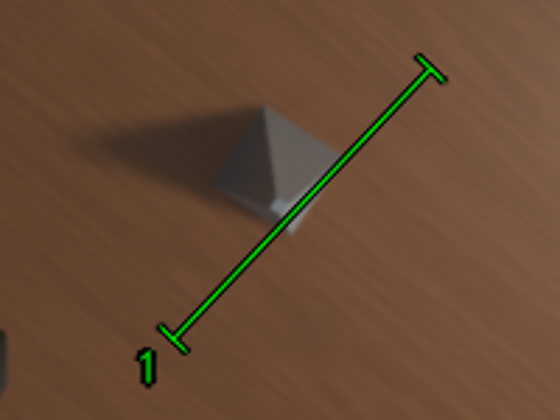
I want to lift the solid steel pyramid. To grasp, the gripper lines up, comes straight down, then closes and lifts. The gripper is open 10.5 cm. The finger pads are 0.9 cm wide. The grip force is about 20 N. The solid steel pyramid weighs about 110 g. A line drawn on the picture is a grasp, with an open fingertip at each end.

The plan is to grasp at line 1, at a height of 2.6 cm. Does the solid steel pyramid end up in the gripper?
Yes
